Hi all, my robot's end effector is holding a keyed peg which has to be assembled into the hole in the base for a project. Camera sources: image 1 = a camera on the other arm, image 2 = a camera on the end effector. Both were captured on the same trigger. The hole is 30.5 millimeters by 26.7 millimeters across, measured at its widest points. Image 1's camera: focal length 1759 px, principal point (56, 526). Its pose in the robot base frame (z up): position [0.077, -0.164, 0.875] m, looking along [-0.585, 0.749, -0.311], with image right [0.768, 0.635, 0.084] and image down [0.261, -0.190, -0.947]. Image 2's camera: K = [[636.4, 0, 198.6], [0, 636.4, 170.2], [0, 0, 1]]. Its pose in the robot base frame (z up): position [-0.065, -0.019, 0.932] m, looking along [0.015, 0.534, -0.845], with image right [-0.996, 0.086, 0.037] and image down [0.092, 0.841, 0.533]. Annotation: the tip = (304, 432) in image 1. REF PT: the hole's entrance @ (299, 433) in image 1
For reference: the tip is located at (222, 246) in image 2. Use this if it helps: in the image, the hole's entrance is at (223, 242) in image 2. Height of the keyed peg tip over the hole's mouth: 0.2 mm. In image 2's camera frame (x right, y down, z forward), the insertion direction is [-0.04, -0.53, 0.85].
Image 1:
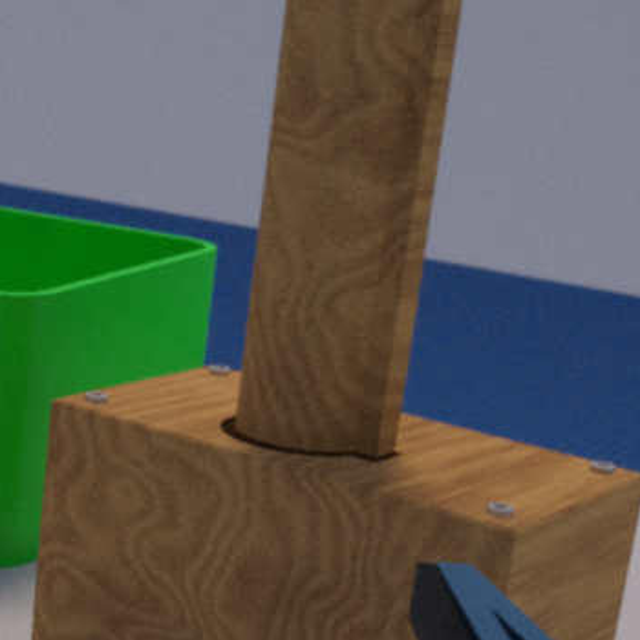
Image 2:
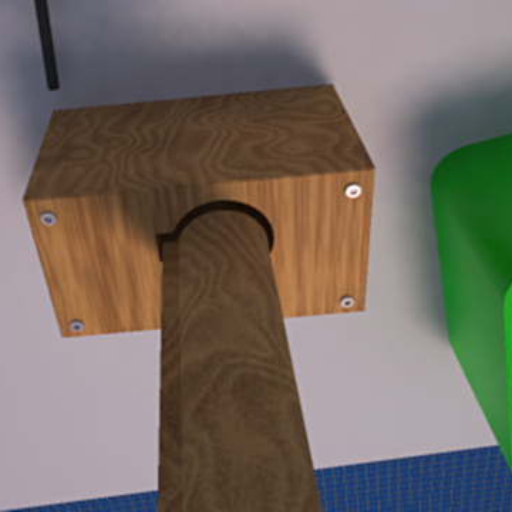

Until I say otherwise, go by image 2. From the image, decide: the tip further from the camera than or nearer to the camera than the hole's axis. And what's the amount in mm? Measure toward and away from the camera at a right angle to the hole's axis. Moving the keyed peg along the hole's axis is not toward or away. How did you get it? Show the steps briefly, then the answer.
Image 2: tip at (222, 246), hole at (223, 242)
Image 1: tip at (304, 432), hole at (299, 433)
Let g be the gap along the axis, d the offset away from image 2's camera, and s the offset to the right in image 2
s ≈ -0.2 mm
In image 2 it looks 1.2 mm out along the axis: 0.63 g + 0.78 d = 1.2
In image 1 it looks 0.4 mm out along the axis: 0.97 g + 0.22 d + 0.12 s = 0.4
Solving: g = 0.1 mm, d = 1.5 mm
Answer: further, 1.5 mm
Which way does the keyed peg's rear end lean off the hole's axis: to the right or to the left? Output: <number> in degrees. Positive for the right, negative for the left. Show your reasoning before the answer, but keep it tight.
Tip at (222, 246)
50 mm back along its center line: (240, 409)
If it were straight, that would be at (240, 409)
The difference has a component of 0.0 px to the left
At about 5.15 px/mm, that's 0.0 / 5.15 = 0.0 mm
Its rear end leans asin(0.0 / 50) = 0° that way
Answer: 0
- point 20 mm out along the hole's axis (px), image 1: (315, 316)
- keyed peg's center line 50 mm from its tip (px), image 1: (345, 128)
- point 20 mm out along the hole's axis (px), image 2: (228, 295)
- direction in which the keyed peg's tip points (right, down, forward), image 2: [-0.04, -0.53, 0.85]
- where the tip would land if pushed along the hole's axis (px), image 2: (222, 246)
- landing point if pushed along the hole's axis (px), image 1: (304, 432)
